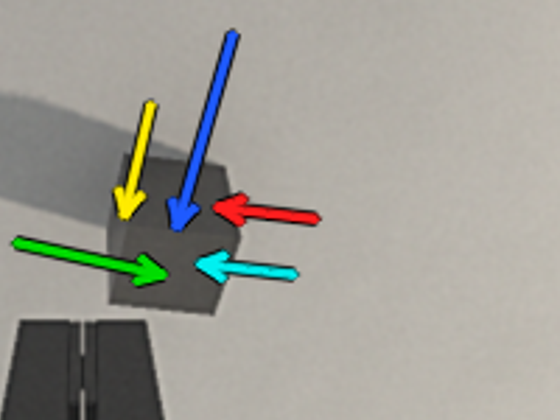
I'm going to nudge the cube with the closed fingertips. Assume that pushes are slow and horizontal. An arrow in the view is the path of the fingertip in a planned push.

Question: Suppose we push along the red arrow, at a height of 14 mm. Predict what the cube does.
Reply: It slides, and turns counterclockwise by about 25° (seen from above).
